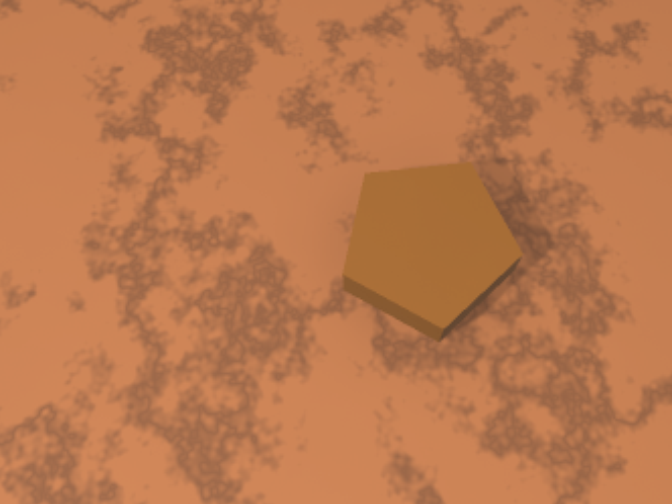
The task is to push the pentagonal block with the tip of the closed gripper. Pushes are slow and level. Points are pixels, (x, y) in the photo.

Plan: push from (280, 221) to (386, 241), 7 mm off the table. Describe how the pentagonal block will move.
It slides along with almost no turn.
